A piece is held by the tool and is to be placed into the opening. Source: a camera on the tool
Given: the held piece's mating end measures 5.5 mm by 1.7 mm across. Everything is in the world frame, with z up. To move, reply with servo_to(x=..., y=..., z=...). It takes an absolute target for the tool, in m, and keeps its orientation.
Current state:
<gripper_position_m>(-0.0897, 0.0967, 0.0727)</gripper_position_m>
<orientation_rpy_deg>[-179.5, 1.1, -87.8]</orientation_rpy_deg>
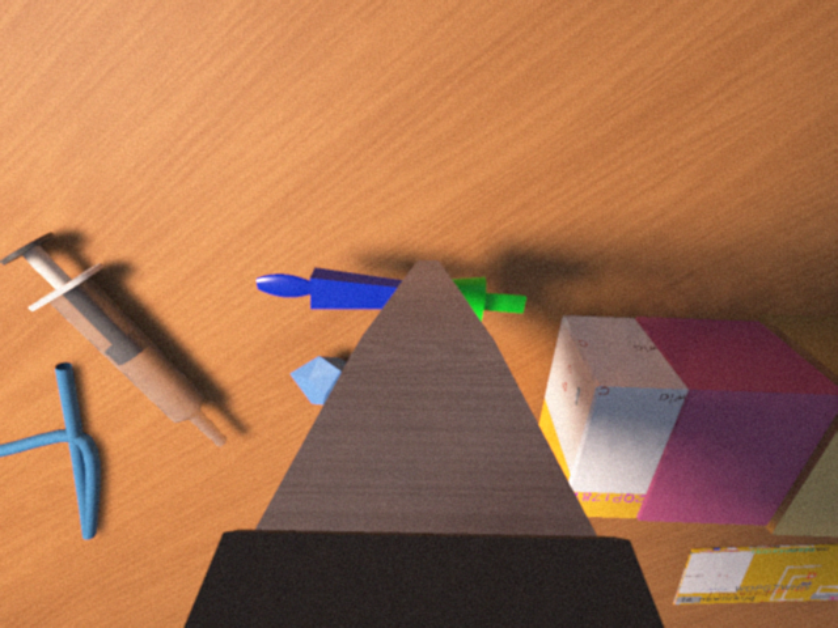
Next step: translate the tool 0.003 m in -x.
servo_to(x=-0.0927, y=0.0967, z=0.0727)

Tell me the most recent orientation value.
[-179.5, 1.1, -87.8]
